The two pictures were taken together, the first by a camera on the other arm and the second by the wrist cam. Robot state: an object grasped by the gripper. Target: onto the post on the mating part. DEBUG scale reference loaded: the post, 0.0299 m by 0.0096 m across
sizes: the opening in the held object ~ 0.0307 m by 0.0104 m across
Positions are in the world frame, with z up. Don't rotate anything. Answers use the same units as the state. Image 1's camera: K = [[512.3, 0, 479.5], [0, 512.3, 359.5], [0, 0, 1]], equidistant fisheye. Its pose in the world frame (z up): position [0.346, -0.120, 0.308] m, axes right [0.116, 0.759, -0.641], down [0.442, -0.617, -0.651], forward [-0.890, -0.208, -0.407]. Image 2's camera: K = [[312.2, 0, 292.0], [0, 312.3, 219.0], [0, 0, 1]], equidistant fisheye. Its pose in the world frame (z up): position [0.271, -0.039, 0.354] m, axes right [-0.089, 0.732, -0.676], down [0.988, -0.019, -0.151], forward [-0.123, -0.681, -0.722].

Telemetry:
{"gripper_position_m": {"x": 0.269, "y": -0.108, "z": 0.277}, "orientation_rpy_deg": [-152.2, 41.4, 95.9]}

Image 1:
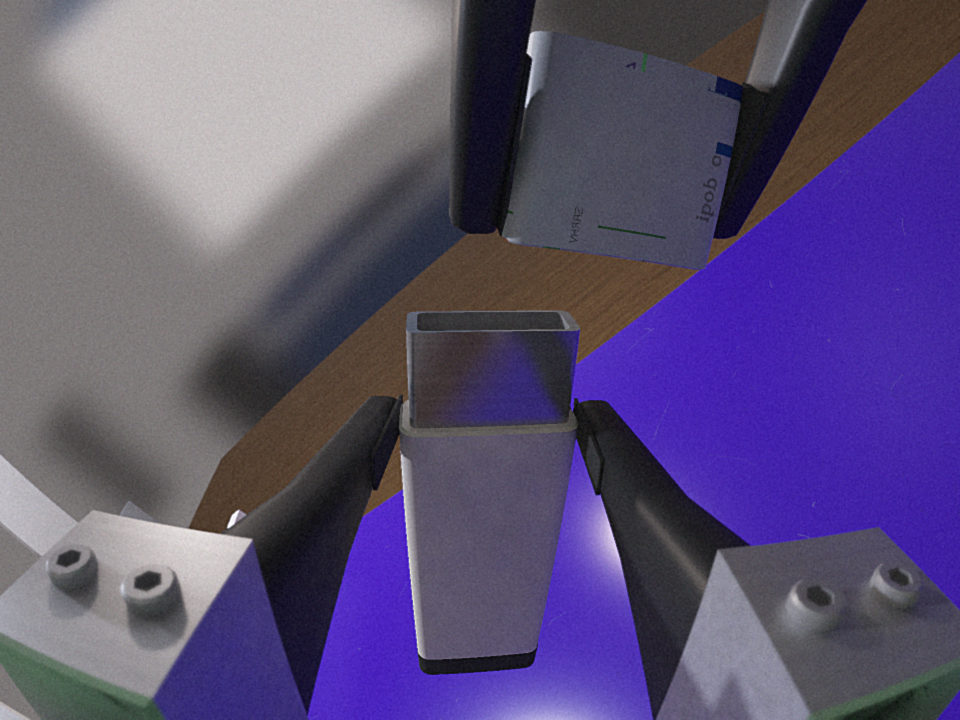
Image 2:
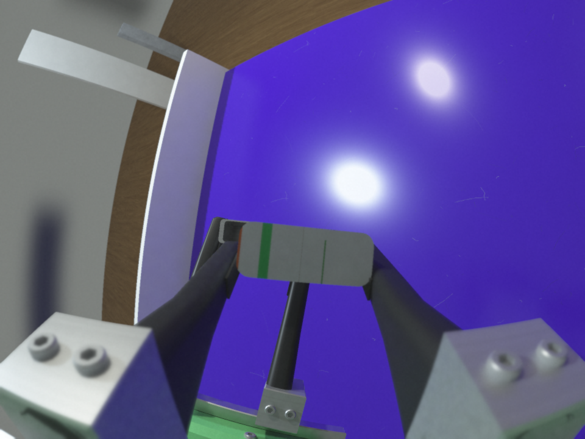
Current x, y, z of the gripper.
{"x": 0.269, "y": -0.108, "z": 0.277}
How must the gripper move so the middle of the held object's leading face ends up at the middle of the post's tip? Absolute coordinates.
{"x": 0.262, "y": -0.130, "z": 0.276}
